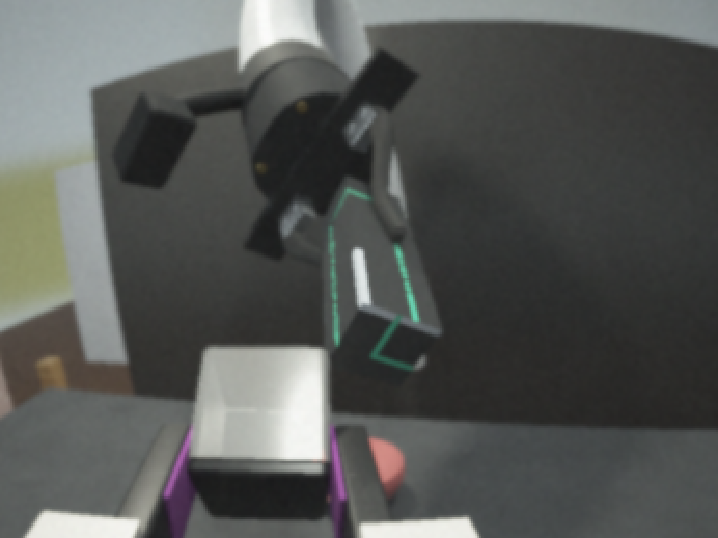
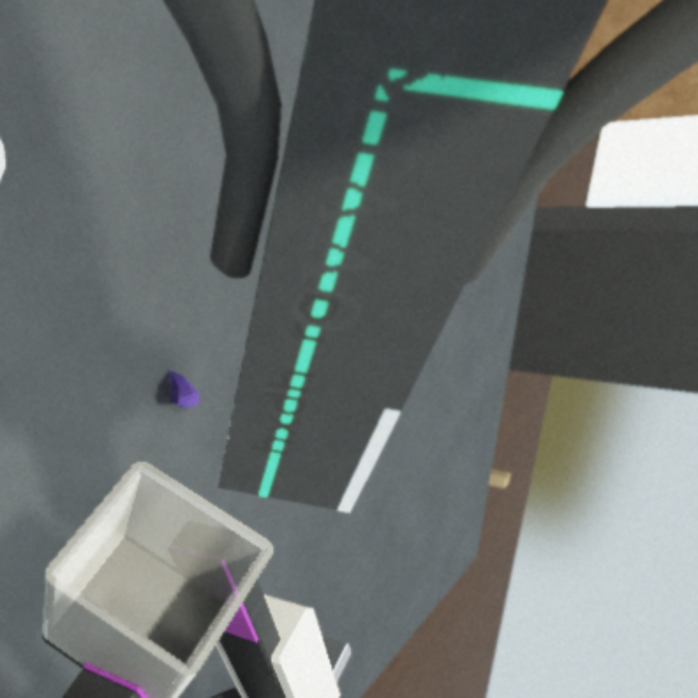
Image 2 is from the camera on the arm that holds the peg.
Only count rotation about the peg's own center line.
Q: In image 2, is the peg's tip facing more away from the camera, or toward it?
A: Away
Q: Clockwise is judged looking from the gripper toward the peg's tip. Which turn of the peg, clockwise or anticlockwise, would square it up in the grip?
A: Anticlockwise
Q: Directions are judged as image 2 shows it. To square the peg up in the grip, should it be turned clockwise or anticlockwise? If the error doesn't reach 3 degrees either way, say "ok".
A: Anticlockwise
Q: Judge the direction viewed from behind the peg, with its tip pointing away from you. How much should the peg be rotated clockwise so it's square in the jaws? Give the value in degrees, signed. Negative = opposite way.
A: -10.6
